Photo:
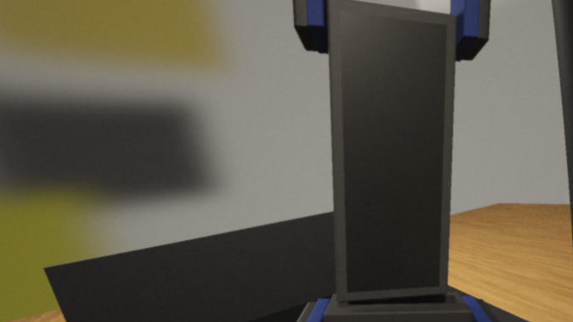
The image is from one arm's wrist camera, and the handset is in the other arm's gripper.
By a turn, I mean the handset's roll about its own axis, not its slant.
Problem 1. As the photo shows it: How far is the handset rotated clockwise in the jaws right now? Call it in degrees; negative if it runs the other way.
-5.8

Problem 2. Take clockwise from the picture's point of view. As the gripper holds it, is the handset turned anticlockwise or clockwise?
Anticlockwise

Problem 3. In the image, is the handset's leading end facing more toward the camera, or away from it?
Away
